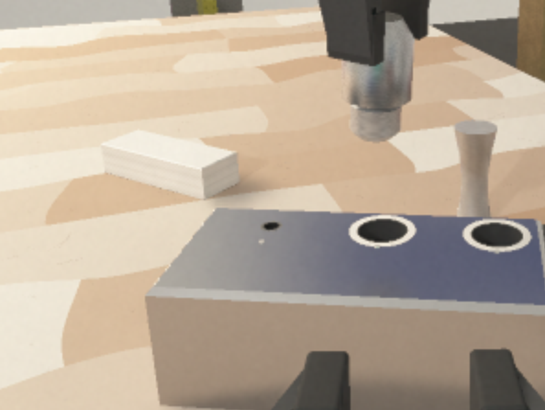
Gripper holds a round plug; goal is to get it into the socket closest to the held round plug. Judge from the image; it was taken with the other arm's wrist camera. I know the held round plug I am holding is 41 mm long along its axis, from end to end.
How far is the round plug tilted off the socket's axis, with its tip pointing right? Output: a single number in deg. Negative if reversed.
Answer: -3
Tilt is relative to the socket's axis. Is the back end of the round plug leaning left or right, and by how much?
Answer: Right, 3°
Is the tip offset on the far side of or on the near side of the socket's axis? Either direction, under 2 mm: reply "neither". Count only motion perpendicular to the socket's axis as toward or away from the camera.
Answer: Far side
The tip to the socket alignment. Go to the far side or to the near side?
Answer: Near side
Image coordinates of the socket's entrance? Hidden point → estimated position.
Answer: (382, 230)
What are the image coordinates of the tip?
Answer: (375, 135)
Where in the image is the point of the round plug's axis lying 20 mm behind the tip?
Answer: (376, 79)
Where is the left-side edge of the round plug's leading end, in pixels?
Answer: (357, 134)
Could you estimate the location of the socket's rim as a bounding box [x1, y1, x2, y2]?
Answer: [356, 218, 408, 242]
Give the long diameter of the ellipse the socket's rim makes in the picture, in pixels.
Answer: 51 px
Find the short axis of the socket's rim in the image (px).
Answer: 24 px
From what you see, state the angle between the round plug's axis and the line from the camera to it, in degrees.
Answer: 68°
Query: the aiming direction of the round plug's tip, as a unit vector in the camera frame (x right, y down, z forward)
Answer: [-0.05, 0.94, 0.34]
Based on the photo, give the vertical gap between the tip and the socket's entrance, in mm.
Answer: 31.4 mm
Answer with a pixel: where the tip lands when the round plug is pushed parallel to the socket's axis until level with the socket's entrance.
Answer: (377, 218)
